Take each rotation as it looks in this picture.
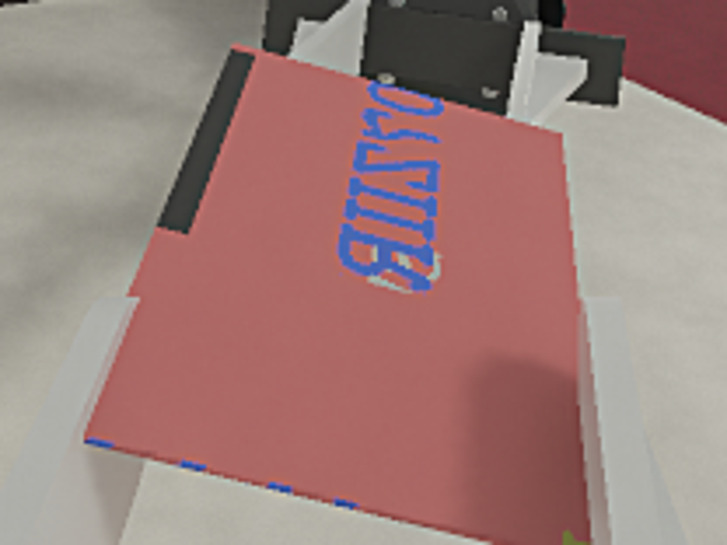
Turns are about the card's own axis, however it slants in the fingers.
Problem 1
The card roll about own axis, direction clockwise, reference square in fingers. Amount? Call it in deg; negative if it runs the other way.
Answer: +17
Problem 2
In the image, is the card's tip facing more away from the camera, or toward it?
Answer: Away
